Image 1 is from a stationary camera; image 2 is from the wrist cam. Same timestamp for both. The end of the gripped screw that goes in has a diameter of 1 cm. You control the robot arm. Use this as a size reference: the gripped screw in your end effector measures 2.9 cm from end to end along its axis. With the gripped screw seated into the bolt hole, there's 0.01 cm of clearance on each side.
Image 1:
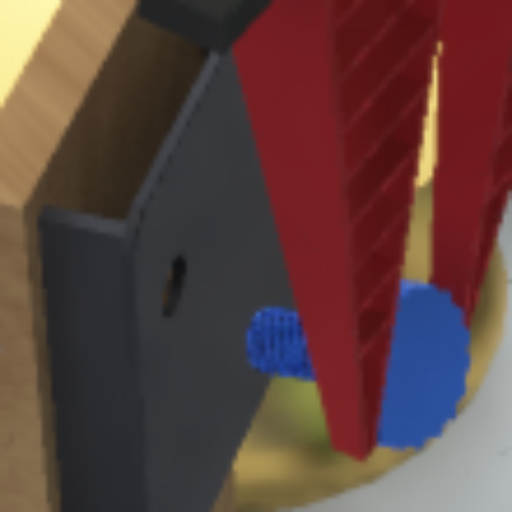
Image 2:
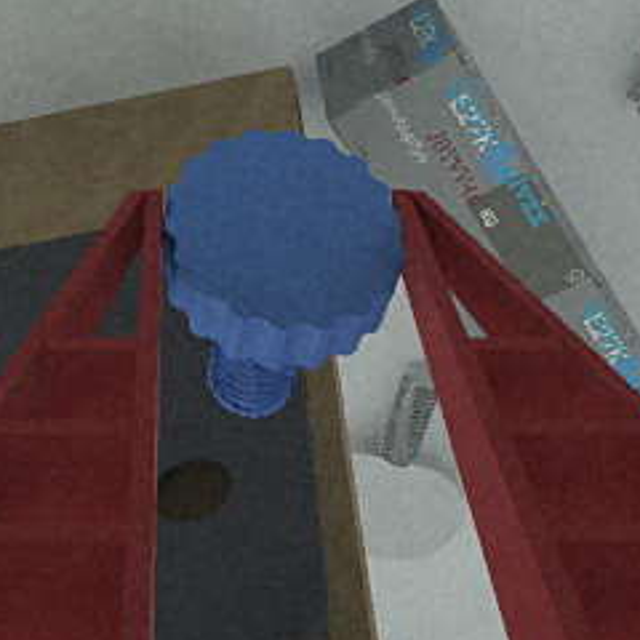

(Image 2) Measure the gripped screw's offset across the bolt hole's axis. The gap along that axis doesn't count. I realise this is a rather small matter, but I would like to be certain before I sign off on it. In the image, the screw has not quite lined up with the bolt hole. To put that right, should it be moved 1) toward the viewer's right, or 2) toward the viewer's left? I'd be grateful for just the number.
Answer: 2

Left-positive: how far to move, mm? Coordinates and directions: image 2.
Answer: 10 mm

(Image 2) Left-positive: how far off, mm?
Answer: -10 mm

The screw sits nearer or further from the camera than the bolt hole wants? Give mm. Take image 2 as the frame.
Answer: Nearer, 7 mm.

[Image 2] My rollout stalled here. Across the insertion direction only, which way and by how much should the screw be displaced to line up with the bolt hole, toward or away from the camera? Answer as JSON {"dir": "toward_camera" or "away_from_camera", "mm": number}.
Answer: {"dir": "away_from_camera", "mm": 7}

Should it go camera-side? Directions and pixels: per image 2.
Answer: No.

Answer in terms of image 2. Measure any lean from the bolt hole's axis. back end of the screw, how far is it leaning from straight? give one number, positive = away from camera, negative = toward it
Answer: -25.0°

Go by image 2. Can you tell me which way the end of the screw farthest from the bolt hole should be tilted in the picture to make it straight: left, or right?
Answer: Left

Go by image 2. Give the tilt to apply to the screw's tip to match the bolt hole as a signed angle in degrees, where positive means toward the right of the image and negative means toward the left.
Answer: +13.5°

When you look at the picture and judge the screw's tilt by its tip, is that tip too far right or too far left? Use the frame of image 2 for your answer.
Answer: The tip is too far left.
